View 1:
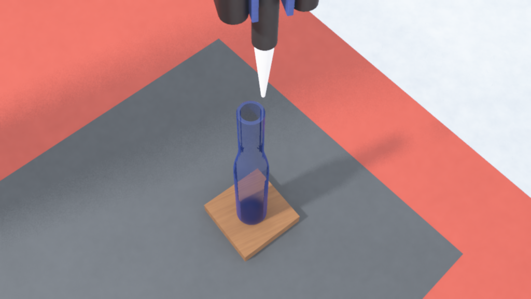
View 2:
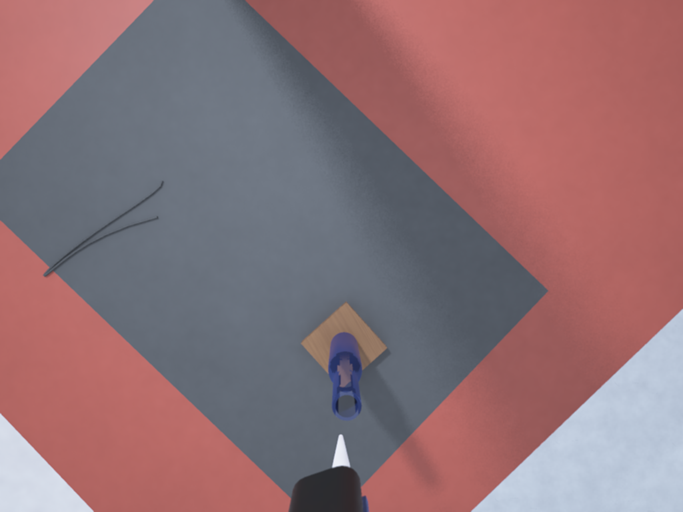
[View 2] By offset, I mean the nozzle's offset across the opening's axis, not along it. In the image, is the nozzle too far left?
Yes

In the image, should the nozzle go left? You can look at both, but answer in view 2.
No

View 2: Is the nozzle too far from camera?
Yes

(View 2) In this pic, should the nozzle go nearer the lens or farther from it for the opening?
Nearer
